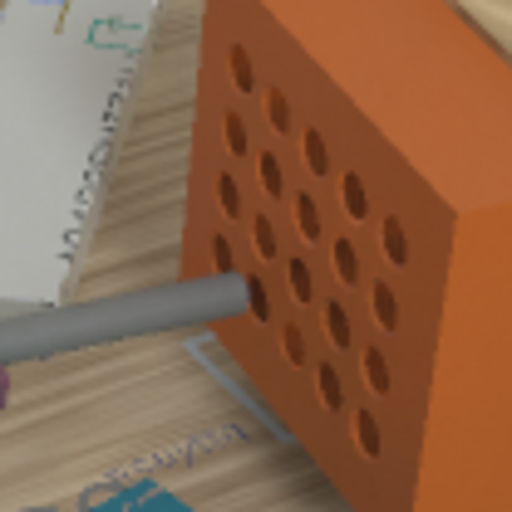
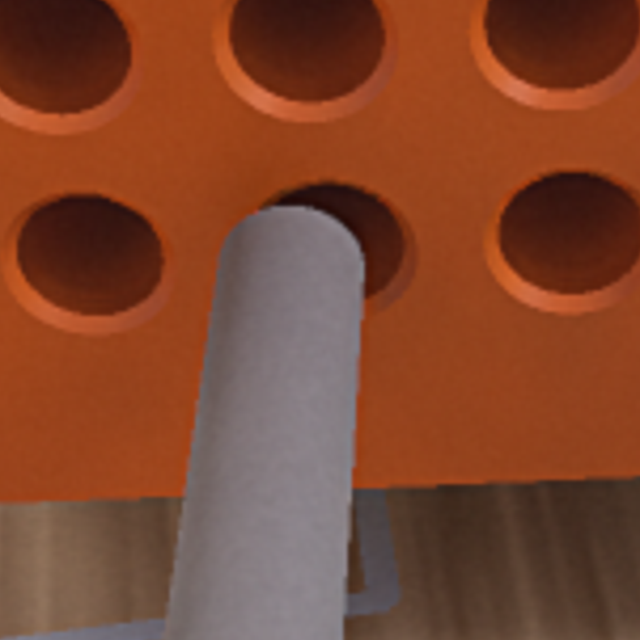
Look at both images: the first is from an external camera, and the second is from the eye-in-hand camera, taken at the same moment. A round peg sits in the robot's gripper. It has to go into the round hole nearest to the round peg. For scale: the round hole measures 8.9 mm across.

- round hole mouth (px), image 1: (254, 299)
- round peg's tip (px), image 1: (240, 292)
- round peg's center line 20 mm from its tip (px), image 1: (146, 312)
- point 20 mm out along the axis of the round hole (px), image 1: (160, 322)
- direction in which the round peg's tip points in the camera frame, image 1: [0.89, -0.17, 0.43]
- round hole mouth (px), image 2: (329, 253)
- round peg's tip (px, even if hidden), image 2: (291, 262)
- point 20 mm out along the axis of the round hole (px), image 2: (310, 463)
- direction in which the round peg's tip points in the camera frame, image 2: [-0.01, -0.55, 0.83]
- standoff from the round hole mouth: 2 mm
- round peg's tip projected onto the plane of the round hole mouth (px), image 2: (294, 241)
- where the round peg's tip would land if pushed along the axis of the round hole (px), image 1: (250, 289)
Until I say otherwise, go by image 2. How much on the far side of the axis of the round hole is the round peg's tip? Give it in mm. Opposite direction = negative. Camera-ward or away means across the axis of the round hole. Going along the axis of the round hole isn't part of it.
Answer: -1
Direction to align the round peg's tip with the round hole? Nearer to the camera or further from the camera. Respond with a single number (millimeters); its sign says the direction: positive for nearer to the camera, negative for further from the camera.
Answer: -1
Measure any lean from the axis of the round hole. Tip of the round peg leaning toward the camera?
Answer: No
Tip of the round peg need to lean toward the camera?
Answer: Yes
